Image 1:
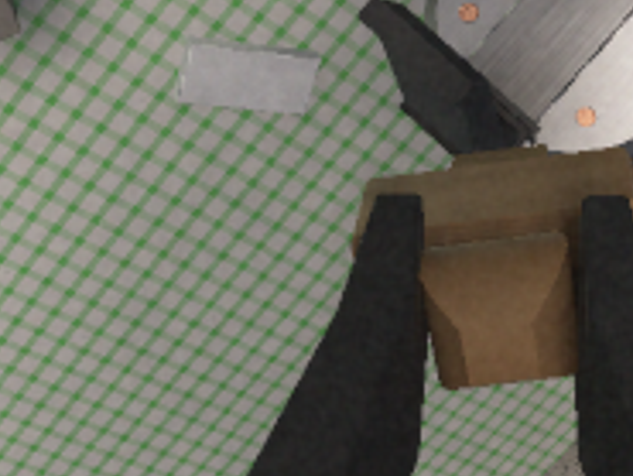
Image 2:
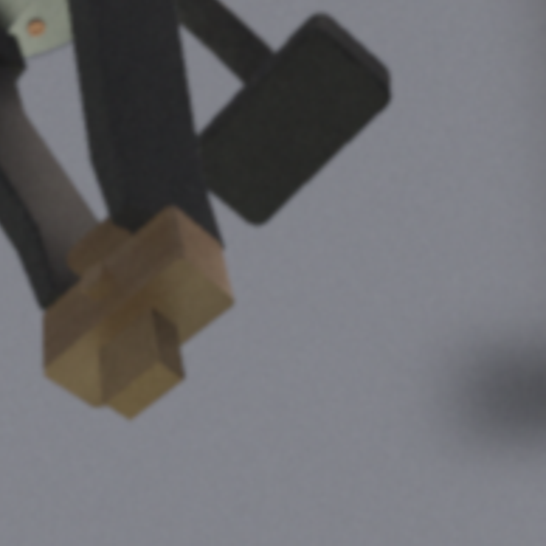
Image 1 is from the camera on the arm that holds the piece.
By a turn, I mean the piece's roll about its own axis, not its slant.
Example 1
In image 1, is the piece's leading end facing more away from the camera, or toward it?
Away

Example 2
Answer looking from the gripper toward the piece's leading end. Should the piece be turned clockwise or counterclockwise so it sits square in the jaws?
Clockwise

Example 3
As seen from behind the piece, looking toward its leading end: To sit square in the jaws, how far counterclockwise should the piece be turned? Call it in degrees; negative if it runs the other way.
-8.9

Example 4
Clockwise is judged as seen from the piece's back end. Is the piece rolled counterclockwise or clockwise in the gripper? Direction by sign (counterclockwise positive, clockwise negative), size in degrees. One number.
8.9
